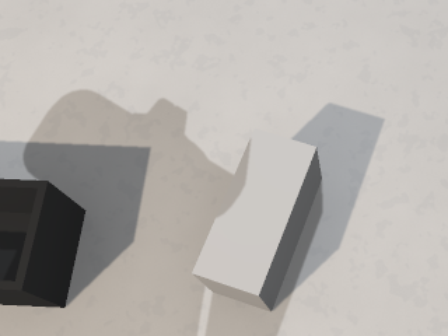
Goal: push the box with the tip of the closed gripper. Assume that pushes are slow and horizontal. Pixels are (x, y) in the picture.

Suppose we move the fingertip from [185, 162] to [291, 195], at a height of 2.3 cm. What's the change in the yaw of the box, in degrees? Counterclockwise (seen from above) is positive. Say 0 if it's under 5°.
-46
